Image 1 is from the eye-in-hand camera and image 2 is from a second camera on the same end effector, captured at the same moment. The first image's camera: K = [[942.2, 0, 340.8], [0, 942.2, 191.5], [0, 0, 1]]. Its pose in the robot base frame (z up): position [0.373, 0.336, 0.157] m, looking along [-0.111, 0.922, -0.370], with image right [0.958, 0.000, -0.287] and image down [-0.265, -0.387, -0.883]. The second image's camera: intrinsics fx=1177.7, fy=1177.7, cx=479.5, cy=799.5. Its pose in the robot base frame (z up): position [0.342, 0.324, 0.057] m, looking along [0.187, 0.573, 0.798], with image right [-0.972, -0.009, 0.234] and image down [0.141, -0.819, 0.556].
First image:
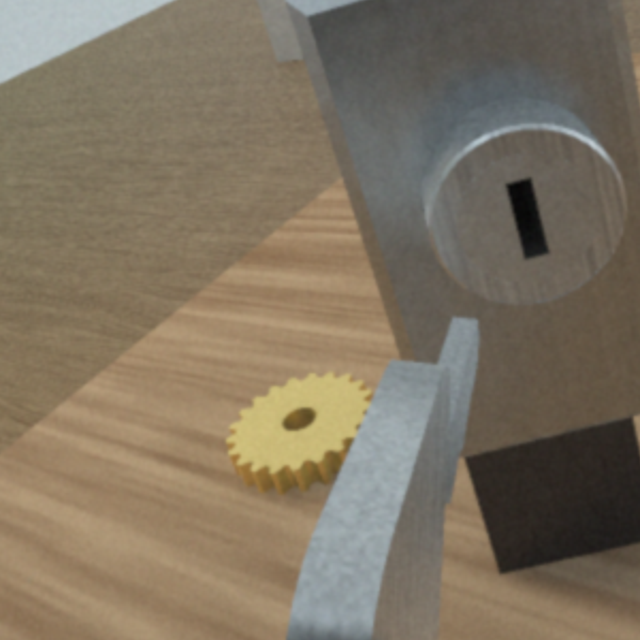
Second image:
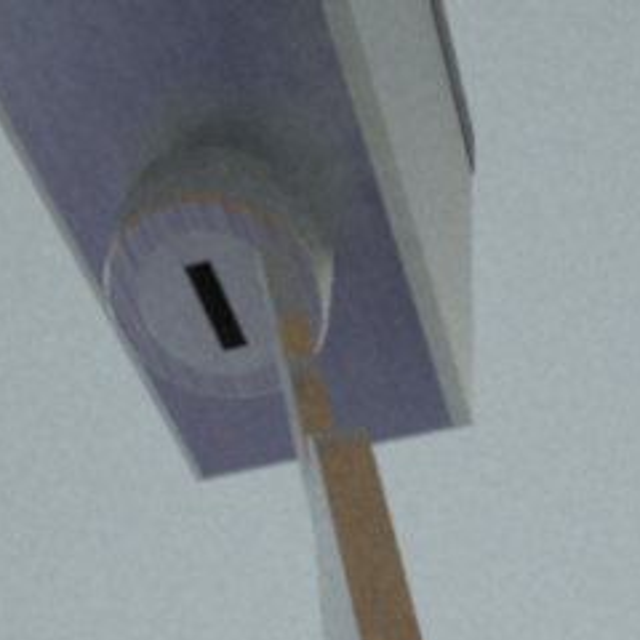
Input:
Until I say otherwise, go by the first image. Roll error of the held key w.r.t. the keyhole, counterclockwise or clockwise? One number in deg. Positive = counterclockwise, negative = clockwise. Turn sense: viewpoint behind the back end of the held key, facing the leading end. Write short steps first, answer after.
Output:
Across its leading end, its midline runs from [454, 346] to [478, 349]
Matched to the keyhole, that would run from [454, 349] to [477, 345]
So it's rolled about 17° clockwise
So: -17
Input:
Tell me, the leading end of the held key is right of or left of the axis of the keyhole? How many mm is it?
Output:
9.7 mm left
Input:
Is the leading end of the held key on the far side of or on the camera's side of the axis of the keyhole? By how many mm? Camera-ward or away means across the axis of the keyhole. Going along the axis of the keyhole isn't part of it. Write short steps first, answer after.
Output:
The first image: leading end at [466, 347], keyhole at [527, 219]
The second image: leading end at [272, 258], keyhole at [216, 306]
Let g be the gap along the axis, d the offset away from the first image's camera, and s the offset to the right in the first image
s ≈ -9.7 mm
In the first image it looks 9.3 mm out along the axis: 0.45 g + 0.89 d + 0.1 s = 9.3
In the second image it looks -4.9 mm out along the axis: 0.56 g - 0.67 d + 0.49 s = -4.9
Solving: g = 8.4 mm, d = 7.3 mm
So: 7.3 mm to the far side
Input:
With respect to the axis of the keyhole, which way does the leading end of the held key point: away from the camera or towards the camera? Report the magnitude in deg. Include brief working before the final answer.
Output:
Leading end at [466, 347]
30 mm back along its center line: [419, 524]
If it were straight, that would be at [519, 582]
The difference has a component of 70.2 px towards the camera
At about 11.41 px/mm, that's 70.2 / 11.41 = 6.2 mm
Its back end leans asin(6.2 / 30) = 12° that way, so its leading end points away from the camera
So: 12° away
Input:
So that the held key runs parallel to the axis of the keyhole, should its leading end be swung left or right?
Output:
left
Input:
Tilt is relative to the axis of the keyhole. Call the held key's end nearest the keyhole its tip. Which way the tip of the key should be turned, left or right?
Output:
It should be turned to the left.
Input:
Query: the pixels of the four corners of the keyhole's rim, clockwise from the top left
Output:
[505, 183], [531, 176], [549, 253], [524, 260]
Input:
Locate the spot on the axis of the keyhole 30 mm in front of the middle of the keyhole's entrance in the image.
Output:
[602, 389]
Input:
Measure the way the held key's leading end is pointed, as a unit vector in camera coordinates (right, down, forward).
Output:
[0.23, -0.25, 0.94]
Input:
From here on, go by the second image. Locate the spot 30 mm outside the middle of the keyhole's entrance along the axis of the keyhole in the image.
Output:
[171, 528]
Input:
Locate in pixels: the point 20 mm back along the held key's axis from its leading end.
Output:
[314, 438]
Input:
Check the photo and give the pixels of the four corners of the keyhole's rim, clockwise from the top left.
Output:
[182, 265], [210, 259], [249, 345], [223, 351]
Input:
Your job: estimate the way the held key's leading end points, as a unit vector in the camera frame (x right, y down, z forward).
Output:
[-0.23, -0.87, 0.43]
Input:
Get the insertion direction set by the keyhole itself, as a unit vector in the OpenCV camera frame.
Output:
[-0.01, -0.82, 0.57]
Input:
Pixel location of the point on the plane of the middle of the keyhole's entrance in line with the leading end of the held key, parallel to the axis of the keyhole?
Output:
[281, 203]
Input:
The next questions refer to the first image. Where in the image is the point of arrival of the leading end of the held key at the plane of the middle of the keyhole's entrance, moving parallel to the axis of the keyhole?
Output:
[456, 305]
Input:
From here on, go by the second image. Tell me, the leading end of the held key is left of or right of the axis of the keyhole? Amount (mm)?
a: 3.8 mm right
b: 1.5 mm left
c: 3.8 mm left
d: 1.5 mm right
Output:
a
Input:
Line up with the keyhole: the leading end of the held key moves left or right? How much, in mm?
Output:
3.8 mm left
